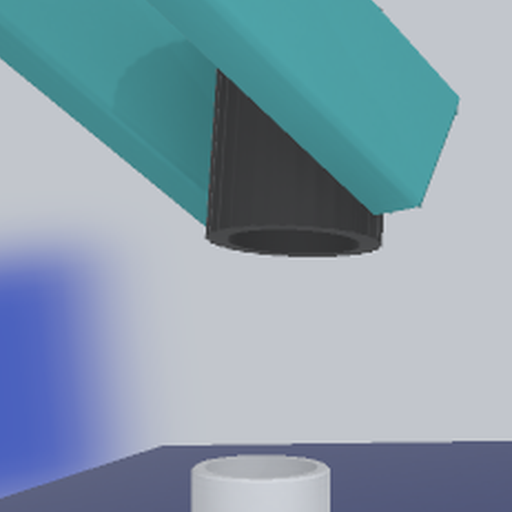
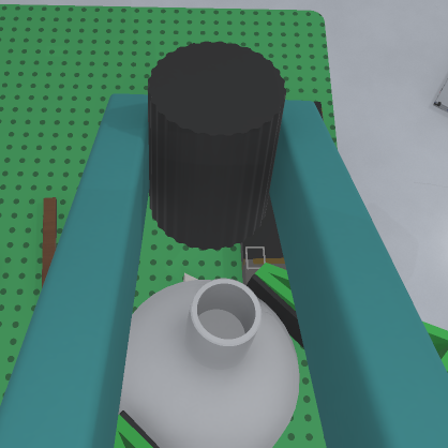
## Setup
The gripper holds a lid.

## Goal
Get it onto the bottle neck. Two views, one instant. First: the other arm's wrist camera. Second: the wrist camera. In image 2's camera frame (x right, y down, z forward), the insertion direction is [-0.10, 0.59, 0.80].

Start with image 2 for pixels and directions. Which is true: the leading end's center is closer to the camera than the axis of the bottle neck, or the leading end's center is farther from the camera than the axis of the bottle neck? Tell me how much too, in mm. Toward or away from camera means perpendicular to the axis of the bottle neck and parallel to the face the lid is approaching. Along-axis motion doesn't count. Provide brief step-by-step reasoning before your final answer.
Image 2: leading end at (207, 201), bottle neck at (226, 310)
Image 1: leading end at (293, 242), bottle neck at (261, 466)
Let g be the gap along the axis, d the offset away from image 2's camera, and s the offset to the right in image 2
s ≈ -8.4 mm
In image 2 it looks 16.0 mm out along the axis: 0.42 g + 0.91 d + 0.06 s = 16.0
In image 1 it looks 24.2 mm out along the axis: 0.98 g + 0.08 d - 0.16 s = 24.2
Solving: g = 22.7 mm, d = 7.7 mm
Final answer: 7.7 mm farther
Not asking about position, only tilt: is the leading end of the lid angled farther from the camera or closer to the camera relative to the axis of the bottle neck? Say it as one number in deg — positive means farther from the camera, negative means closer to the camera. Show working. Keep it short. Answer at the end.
If it were straight, the lid would be seen about 32° from end-on
It's seen about 38° from end-on
Its rear end leans 38 - 32 = 6° farther from the camera, so its leading end points closer to the camera
Final answer: -6
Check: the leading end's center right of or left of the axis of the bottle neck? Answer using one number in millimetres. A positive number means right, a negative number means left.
-8.4
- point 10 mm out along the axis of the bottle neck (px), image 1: (262, 363)
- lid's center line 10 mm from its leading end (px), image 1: (297, 157)
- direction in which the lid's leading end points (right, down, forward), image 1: [-0.04, 0.97, -0.24]
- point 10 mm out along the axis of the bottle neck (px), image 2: (234, 287)
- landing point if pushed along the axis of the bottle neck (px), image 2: (194, 262)
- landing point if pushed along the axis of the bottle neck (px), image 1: (292, 448)
